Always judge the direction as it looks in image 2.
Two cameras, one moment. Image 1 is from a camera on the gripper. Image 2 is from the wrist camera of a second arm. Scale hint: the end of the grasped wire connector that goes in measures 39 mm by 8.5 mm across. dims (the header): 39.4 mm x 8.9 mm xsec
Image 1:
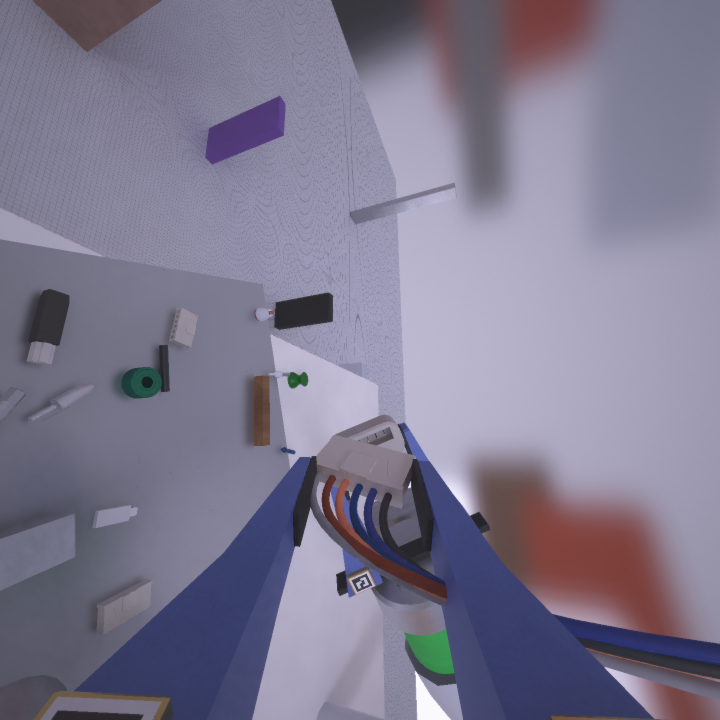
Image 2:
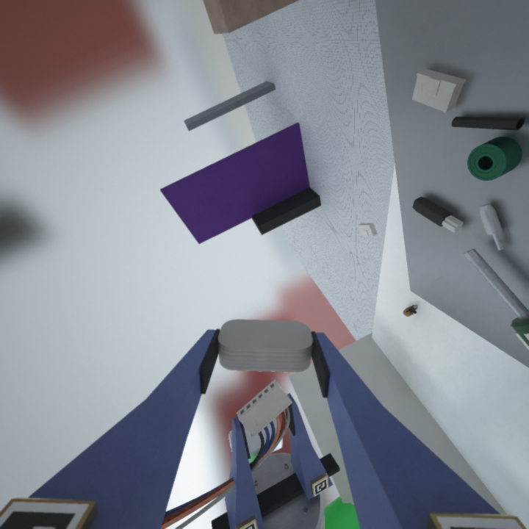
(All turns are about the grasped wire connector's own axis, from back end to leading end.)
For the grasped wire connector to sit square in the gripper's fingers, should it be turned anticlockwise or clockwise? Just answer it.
Anticlockwise
